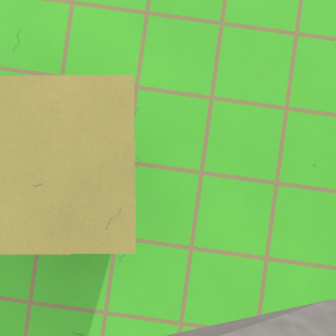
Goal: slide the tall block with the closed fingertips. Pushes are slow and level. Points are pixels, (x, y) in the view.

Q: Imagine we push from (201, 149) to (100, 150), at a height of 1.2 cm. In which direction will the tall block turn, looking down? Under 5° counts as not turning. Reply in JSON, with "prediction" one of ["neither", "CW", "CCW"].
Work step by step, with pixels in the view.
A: In the view, it goes mostly left.
The center of mass is at (64, 172). Projected to the push's height, it's at (65, 176).
The push's line passes above the center of mass.
Pushing left, above the center of mass, turns it counterclockwise.
Answer: {"prediction": "CCW"}
